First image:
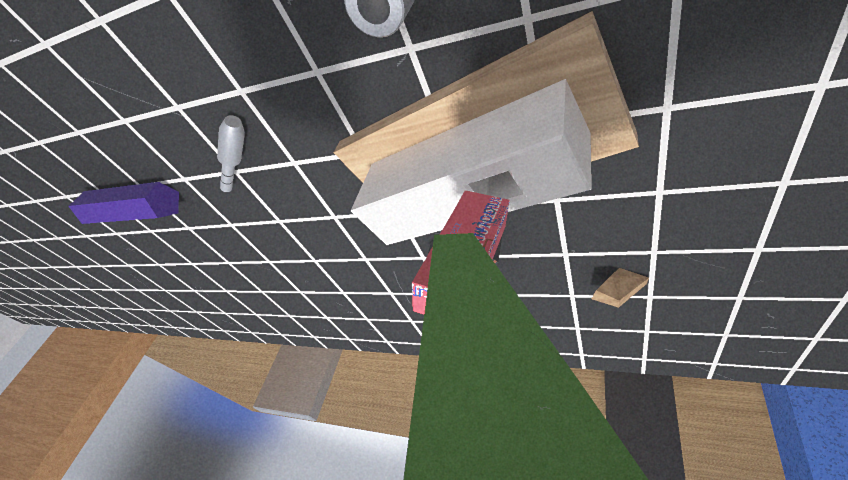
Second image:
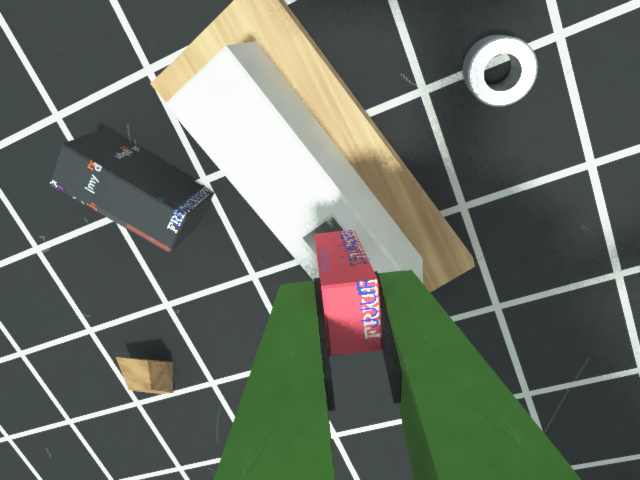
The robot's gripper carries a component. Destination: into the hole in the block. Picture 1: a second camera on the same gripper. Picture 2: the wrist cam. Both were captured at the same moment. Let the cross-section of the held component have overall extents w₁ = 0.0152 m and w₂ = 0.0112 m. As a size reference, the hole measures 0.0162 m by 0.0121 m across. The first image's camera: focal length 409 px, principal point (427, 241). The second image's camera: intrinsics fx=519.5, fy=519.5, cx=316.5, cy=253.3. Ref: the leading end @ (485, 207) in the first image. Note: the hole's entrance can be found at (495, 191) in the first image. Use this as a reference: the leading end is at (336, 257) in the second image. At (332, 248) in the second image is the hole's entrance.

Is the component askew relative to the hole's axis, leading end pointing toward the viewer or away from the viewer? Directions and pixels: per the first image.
away

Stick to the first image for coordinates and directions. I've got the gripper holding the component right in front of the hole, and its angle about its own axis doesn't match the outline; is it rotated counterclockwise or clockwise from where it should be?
It's rotated 32° clockwise from where it should be.

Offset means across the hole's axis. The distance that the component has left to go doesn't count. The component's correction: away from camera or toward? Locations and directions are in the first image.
Away from the camera.

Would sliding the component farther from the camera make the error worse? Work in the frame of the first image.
No

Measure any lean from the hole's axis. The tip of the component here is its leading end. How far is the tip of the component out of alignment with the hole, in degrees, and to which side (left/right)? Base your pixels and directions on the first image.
9 degrees, right

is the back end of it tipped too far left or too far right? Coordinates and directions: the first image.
left
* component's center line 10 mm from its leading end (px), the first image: (477, 224)
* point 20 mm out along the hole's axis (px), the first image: (487, 234)
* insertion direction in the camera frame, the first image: [0.22, -0.78, 0.59]
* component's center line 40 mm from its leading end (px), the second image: (350, 307)
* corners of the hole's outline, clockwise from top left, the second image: (301, 239), (331, 217), (364, 258), (333, 278)
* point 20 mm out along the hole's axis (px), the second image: (322, 277)
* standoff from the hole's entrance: 11.1 mm
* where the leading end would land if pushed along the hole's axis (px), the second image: (341, 242)
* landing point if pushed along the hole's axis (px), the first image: (490, 184)

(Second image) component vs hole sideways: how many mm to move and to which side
1.9 mm, left

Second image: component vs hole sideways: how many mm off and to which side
1.9 mm, right
